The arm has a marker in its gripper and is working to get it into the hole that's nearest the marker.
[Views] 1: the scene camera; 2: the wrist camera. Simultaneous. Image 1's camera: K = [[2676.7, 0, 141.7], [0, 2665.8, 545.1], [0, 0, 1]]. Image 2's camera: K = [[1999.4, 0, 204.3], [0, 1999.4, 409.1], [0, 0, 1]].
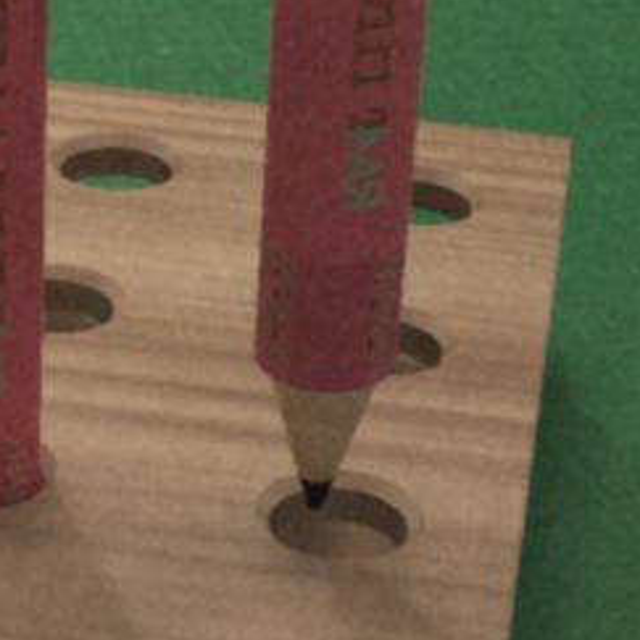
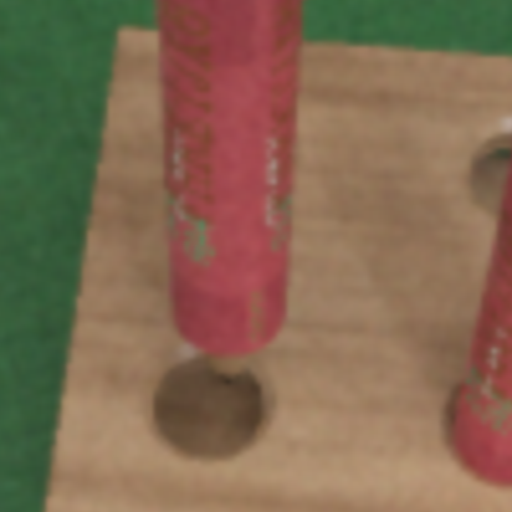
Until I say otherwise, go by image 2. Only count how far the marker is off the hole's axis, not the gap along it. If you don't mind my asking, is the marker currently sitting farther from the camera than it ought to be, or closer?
farther
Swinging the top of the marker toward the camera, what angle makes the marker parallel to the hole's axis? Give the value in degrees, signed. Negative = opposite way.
+2
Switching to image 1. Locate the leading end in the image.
x=314, y=506
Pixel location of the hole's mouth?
x=339, y=513
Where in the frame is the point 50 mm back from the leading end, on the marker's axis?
x=346, y=57
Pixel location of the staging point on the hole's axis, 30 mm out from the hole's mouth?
x=362, y=253
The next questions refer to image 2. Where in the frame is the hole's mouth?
x=208, y=400
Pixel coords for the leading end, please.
x=228, y=378
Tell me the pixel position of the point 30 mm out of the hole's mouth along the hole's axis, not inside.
x=203, y=286
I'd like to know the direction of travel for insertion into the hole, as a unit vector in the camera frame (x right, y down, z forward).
[0.02, 0.43, 0.90]
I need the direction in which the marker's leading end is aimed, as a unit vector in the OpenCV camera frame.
[0.01, 0.47, 0.88]
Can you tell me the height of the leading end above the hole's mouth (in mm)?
1.9 mm
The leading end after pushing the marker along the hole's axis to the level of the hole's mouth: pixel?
x=228, y=385
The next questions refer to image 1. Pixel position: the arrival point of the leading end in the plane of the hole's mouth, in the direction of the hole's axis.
x=313, y=522
